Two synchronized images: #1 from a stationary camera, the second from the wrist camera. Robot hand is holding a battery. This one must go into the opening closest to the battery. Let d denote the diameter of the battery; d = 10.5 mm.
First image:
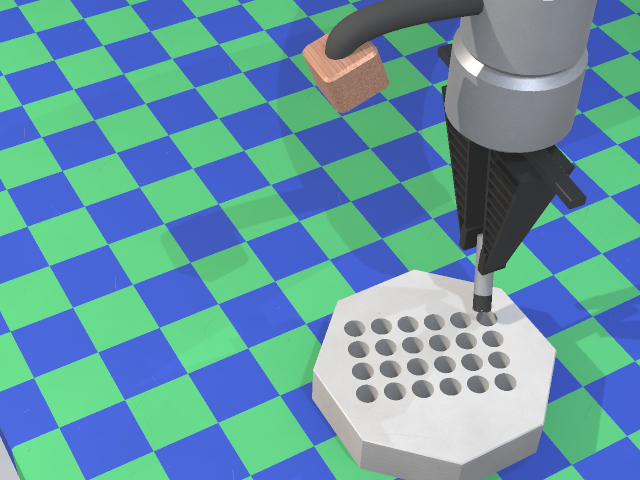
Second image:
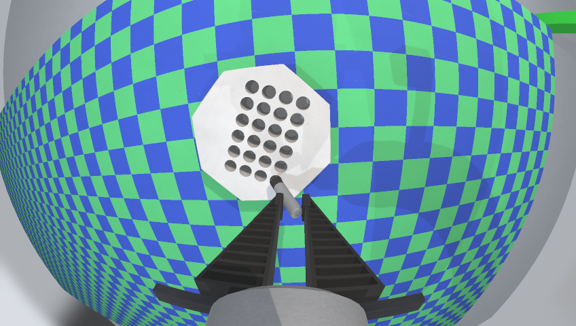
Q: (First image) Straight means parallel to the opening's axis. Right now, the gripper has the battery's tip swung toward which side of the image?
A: Right
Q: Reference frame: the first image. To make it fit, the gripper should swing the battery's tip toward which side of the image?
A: Left
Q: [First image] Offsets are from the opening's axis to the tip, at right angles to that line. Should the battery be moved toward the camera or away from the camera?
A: away from the camera
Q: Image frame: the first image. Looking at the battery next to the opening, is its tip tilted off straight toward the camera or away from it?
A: Its tip is tilted off toward the camera.
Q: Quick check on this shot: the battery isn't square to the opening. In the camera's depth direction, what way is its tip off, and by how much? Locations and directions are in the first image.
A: Toward the camera, 30°
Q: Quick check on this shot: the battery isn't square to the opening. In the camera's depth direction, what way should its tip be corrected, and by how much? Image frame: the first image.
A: Away from the camera, 30°
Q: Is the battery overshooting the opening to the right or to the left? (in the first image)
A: left
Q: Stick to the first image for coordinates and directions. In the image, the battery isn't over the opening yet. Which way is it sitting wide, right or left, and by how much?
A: Left, 4 mm
